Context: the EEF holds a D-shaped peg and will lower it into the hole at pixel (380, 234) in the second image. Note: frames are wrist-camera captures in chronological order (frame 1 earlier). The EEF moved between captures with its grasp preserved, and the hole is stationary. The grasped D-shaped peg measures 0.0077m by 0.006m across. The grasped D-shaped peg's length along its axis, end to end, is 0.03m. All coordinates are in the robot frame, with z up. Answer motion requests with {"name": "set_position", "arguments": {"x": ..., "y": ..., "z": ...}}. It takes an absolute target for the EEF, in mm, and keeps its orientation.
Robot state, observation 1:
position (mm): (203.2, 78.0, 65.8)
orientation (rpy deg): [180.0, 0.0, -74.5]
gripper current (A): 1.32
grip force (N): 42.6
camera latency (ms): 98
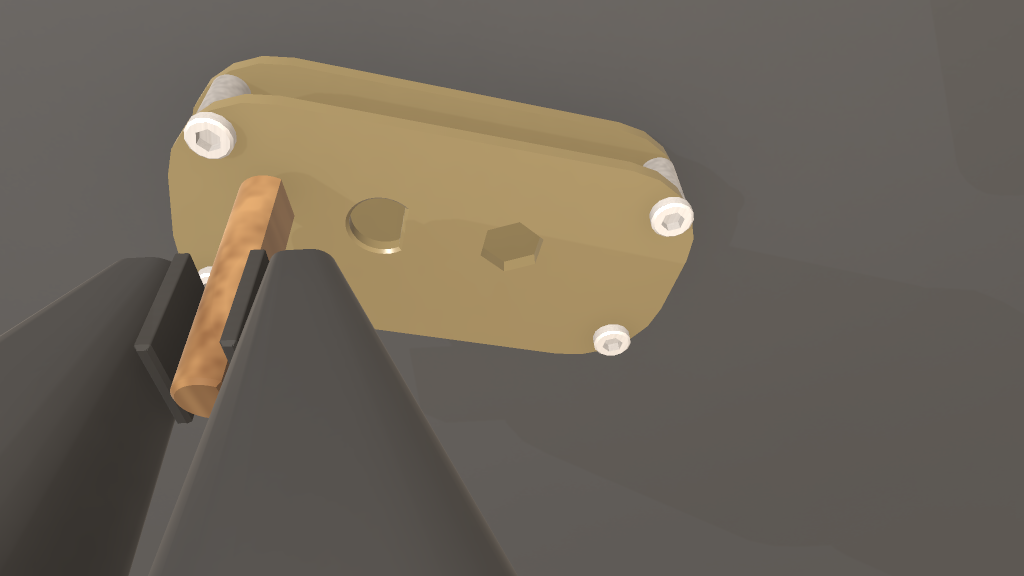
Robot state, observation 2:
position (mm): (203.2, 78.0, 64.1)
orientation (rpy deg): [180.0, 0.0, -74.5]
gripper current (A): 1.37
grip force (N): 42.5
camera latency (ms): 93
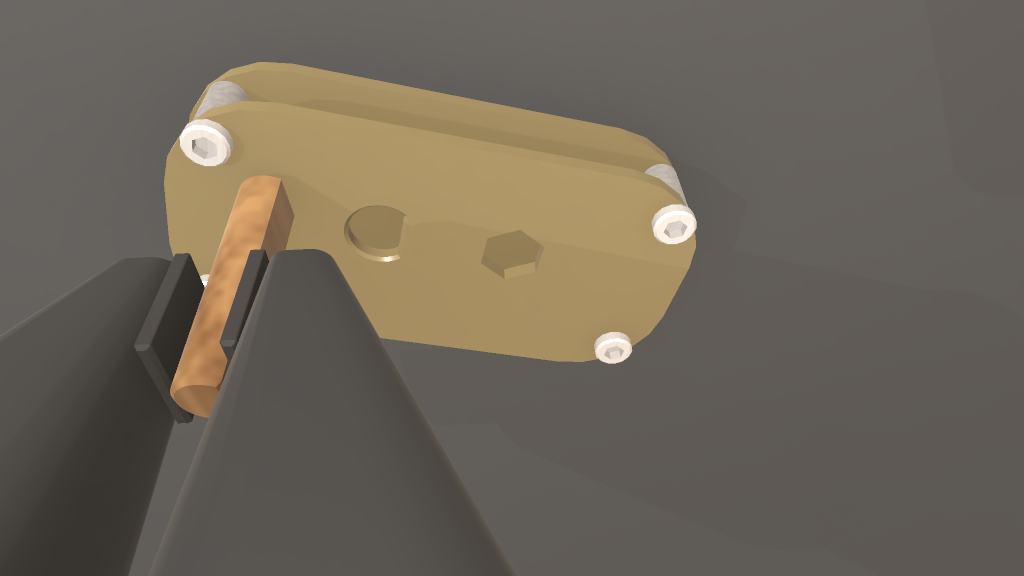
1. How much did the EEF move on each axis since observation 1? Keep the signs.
(0.0, 0.0, -1.7)

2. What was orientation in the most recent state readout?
[180.0, 0.0, -74.5]
